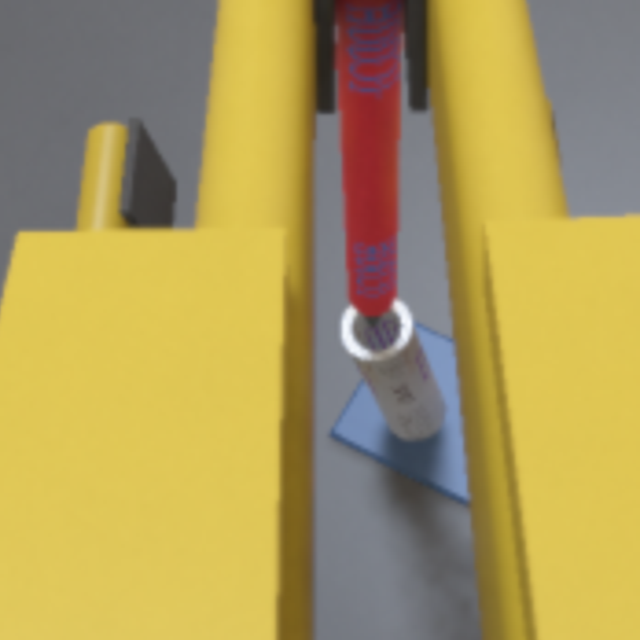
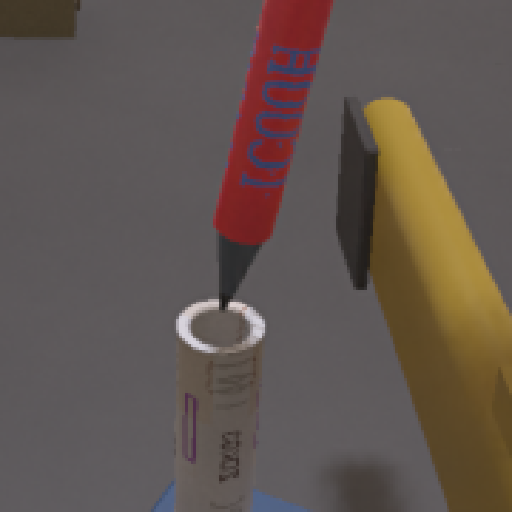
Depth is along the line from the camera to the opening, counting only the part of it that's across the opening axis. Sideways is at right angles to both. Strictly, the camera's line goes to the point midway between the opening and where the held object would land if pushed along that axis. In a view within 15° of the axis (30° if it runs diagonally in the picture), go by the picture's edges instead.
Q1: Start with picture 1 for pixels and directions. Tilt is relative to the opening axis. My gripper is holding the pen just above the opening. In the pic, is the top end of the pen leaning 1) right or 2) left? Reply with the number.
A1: 1

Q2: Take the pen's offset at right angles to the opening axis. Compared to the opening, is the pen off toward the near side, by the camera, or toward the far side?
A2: Toward the near side, 1 mm.
